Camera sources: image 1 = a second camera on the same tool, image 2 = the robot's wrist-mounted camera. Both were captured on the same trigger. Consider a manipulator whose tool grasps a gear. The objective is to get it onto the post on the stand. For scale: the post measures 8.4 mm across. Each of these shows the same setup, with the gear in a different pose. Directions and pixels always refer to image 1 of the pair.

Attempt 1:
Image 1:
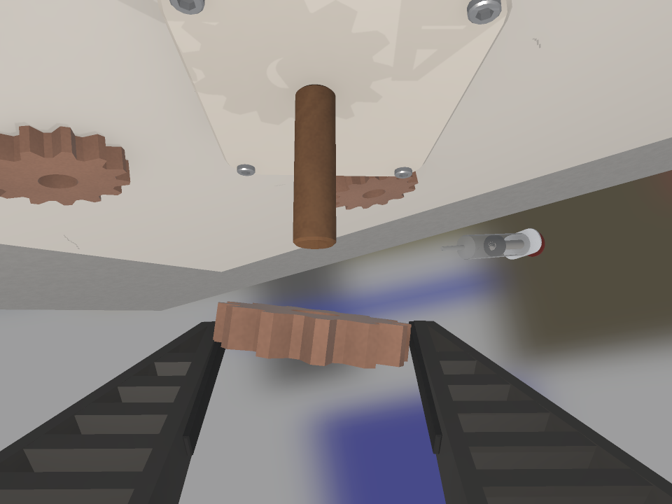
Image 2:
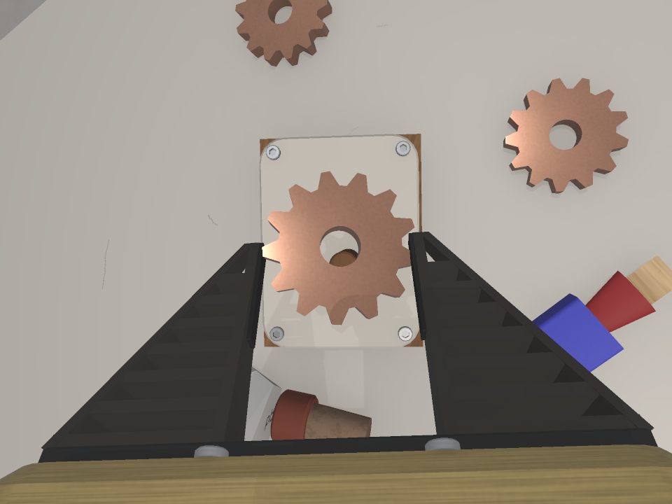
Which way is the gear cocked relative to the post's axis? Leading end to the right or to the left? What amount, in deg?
6.6 deg right
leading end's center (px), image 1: [315, 312]
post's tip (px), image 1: [314, 244]

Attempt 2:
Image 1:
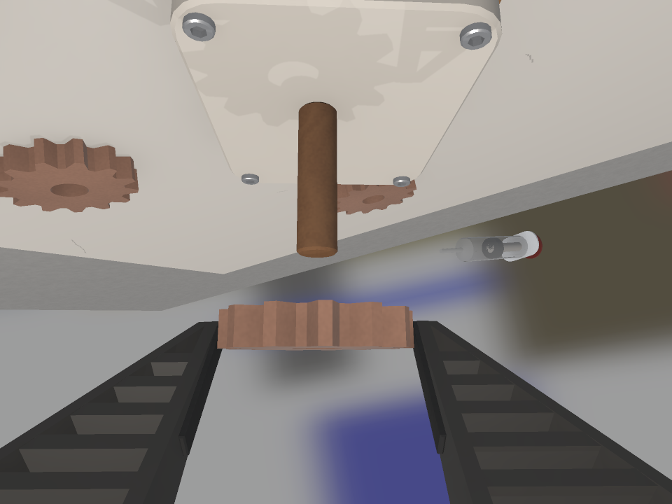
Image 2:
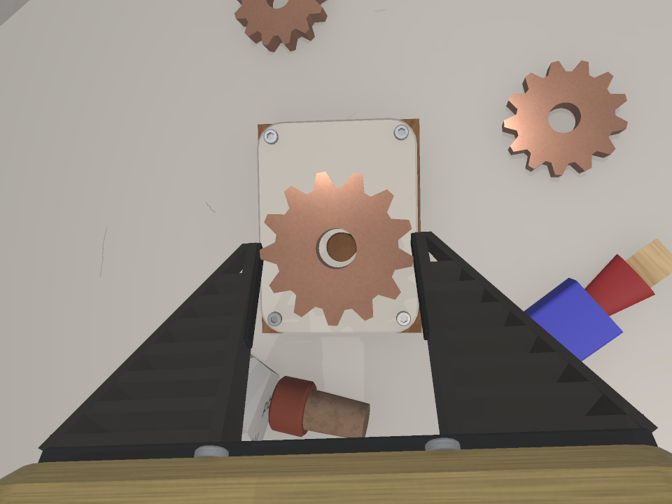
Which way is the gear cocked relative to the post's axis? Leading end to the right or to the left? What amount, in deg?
0.0 deg
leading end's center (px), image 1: [316, 311]
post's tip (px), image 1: [317, 253]

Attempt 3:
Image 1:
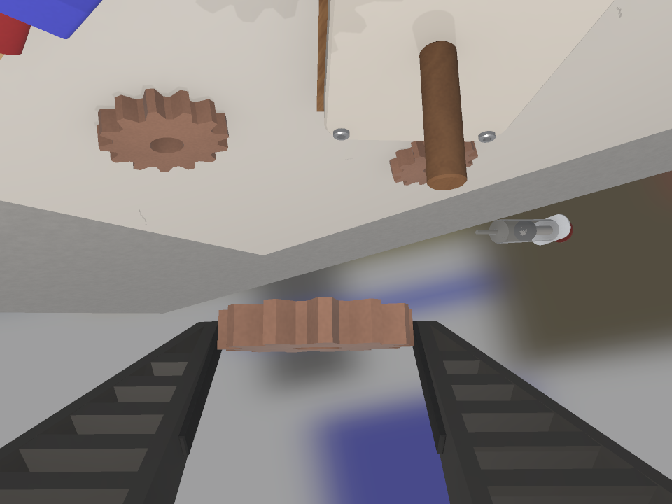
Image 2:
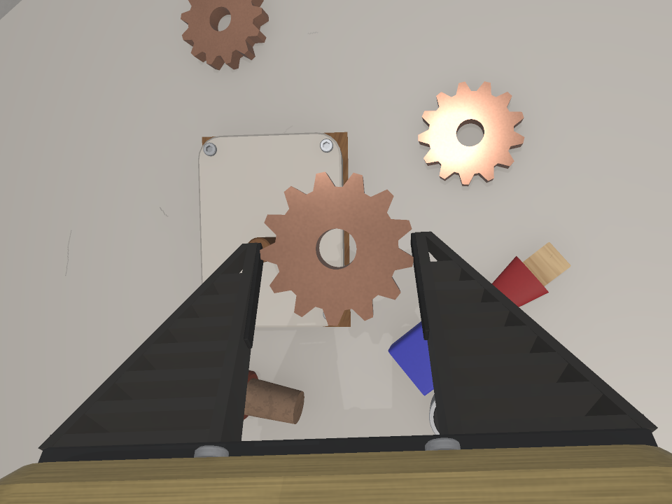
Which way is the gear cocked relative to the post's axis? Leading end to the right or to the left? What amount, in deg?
0.7 deg left
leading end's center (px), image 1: [316, 311]
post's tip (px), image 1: [447, 183]

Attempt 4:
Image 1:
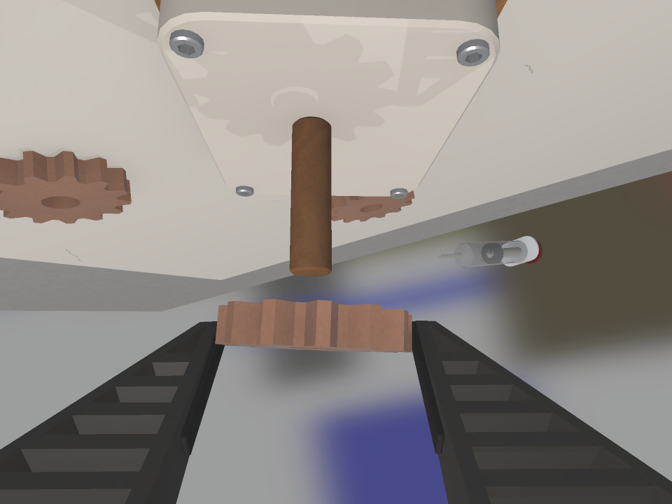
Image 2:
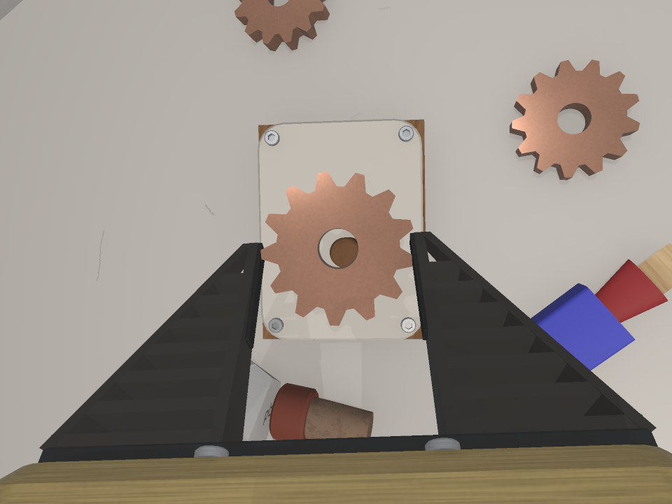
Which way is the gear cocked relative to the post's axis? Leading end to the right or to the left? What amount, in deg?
2.5 deg right
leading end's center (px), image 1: [316, 311]
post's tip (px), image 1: [310, 273]
